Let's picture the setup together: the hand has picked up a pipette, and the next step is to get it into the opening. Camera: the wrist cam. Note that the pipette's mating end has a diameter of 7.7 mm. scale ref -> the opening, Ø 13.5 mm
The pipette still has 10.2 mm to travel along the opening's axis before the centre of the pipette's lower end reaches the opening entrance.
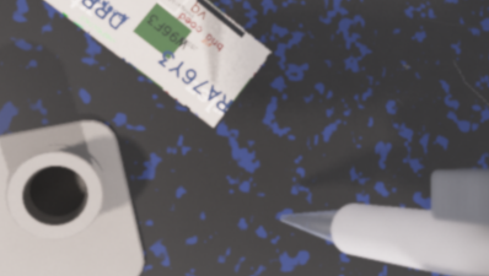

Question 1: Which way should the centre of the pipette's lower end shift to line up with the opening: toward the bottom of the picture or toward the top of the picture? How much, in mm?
up, 5.7 mm
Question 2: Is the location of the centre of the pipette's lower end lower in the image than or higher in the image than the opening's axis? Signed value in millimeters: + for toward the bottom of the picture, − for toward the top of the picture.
5.7
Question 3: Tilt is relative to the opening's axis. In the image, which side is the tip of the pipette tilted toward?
Left
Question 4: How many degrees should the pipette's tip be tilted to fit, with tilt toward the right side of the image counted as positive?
8°
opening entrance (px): [55, 195]
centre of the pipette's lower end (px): [283, 218]
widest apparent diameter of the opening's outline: 66 px
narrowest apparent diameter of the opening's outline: 60 px
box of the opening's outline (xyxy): [22, 165, 88, 225]
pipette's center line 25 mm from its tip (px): [331, 225]
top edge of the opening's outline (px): [55, 165]
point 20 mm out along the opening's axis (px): [53, 199]
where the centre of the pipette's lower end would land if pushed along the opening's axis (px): [272, 215]
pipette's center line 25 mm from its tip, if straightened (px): [315, 226]
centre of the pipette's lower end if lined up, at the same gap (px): [54, 197]
